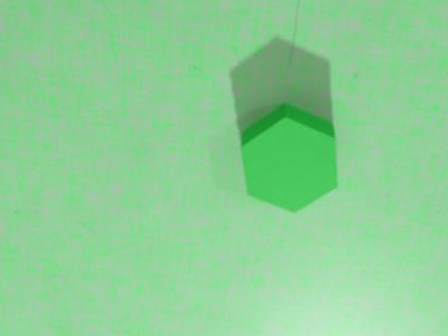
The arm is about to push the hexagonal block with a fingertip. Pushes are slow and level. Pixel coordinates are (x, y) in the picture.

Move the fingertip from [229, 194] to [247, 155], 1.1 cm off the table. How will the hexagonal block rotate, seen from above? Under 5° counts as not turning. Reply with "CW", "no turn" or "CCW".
CW
